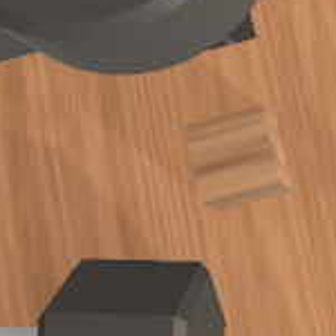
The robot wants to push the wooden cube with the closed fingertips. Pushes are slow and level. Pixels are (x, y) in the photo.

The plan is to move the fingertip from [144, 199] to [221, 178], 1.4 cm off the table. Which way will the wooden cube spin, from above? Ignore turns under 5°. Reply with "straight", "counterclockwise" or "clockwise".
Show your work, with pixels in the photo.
In the photo, it goes mostly right.
The center of mass is at [239, 159].
The push's line passes below the center of mass.
Pushing right, below the center of mass, turns it counterclockwise.
Answer: counterclockwise
